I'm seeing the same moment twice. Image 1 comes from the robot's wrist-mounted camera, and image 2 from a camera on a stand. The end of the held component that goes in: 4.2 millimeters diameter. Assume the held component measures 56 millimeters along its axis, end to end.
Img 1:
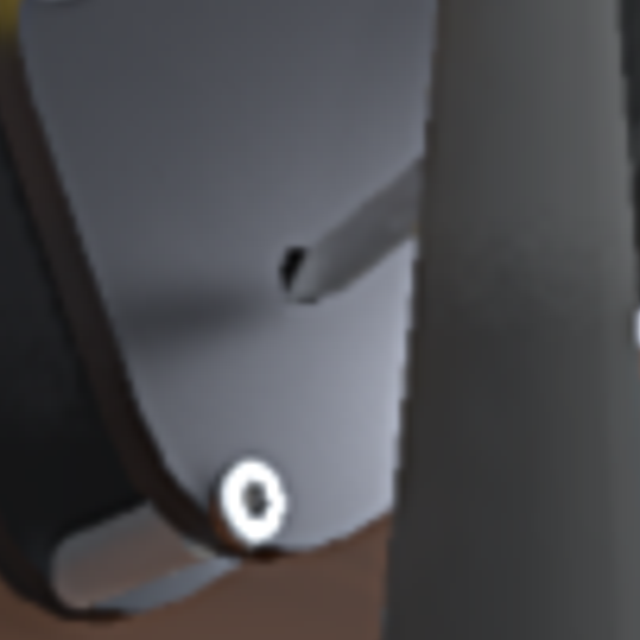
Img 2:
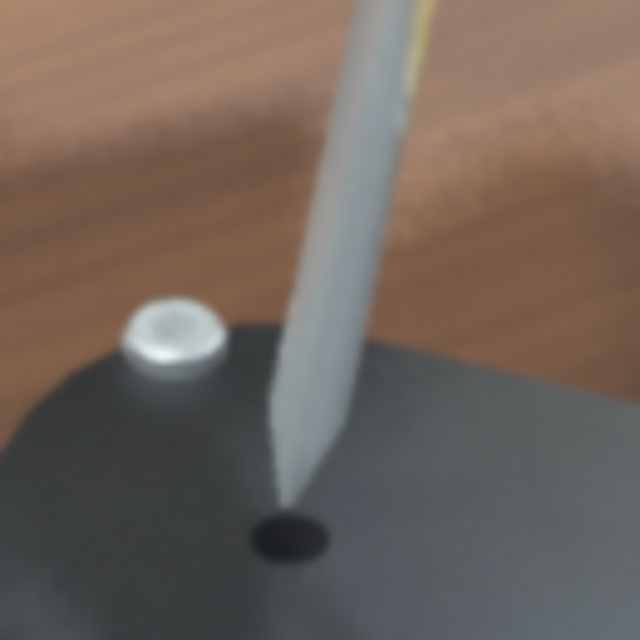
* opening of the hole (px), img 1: [302, 275]
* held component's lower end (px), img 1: [287, 300]
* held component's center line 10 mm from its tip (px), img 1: [356, 245]
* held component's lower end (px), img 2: [287, 504]
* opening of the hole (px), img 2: [290, 539]
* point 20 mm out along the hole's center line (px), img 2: [291, 243]
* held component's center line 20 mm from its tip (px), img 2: [351, 207]
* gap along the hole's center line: 0 mm
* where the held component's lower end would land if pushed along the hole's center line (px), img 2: [287, 507]
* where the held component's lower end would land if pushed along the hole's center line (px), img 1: [285, 301]
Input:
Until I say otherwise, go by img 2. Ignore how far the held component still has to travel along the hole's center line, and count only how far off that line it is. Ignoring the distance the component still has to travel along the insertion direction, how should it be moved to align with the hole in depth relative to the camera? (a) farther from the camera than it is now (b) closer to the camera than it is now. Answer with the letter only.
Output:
b
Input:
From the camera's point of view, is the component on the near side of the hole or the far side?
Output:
The far side.
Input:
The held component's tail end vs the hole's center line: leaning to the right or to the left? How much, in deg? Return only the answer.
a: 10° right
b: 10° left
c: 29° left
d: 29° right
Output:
a
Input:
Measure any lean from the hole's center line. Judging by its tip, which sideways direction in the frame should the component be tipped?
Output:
Right
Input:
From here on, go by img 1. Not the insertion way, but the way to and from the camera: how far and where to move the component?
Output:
3 mm farther from the camera
